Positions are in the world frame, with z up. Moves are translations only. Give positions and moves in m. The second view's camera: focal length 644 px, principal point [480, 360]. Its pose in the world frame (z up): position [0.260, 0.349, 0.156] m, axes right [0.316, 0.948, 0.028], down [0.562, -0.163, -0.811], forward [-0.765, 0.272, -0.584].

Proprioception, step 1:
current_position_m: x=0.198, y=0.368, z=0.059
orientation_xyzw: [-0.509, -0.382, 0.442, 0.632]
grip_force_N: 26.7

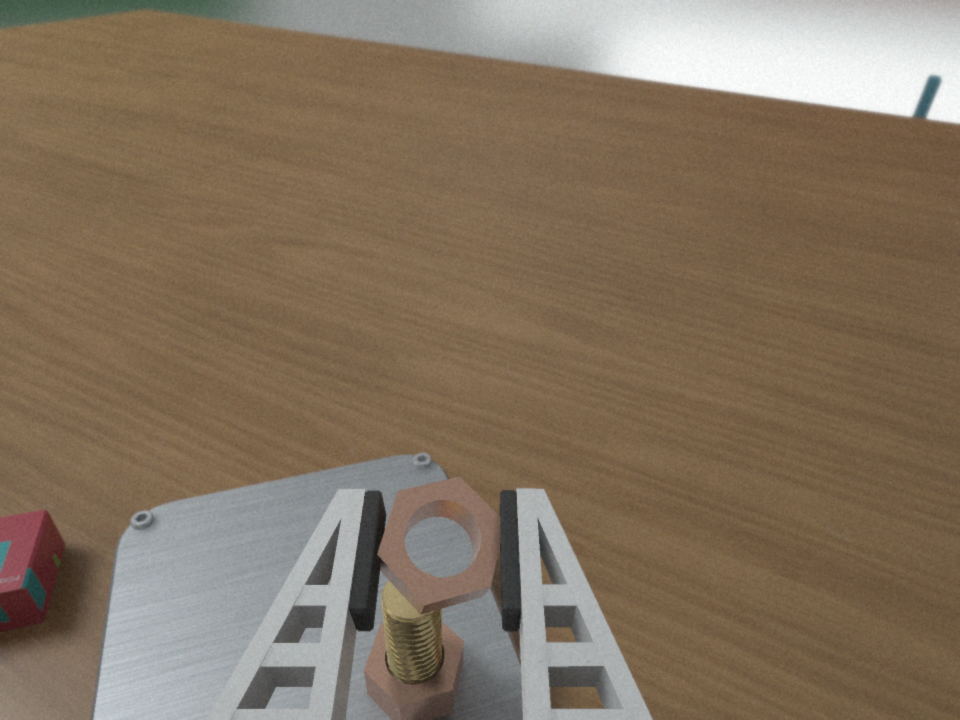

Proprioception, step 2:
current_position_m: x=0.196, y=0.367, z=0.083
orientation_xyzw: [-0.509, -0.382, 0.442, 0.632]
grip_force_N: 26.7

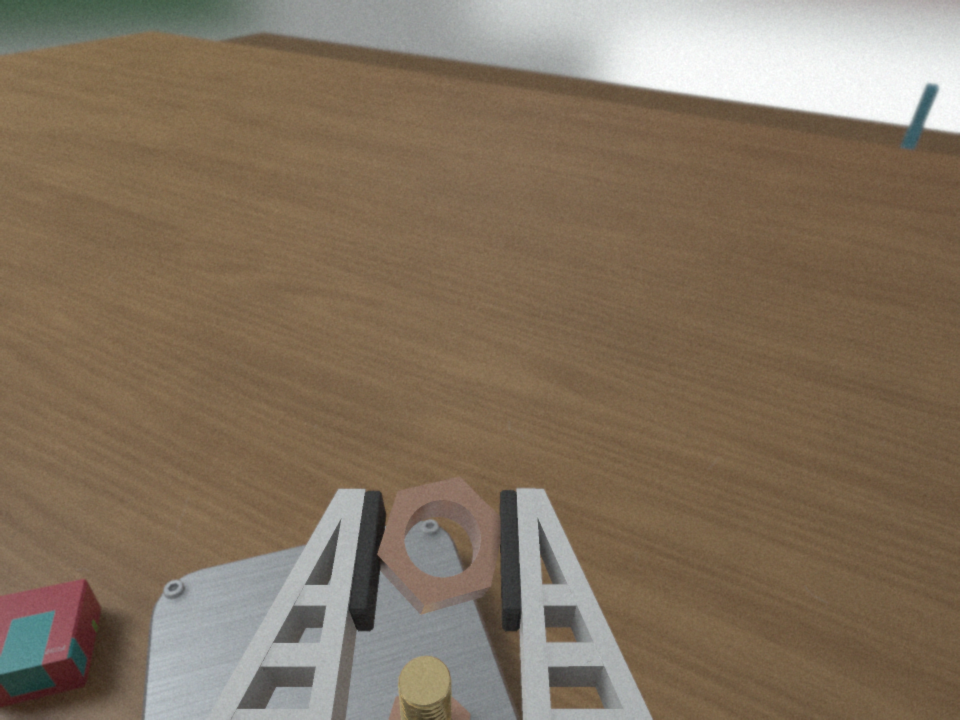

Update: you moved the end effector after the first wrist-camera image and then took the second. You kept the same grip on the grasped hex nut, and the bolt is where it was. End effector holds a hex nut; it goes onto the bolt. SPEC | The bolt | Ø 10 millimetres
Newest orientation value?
[-0.509, -0.382, 0.442, 0.632]
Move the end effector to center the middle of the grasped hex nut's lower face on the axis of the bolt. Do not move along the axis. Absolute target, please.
x=0.195, y=0.364, z=0.083
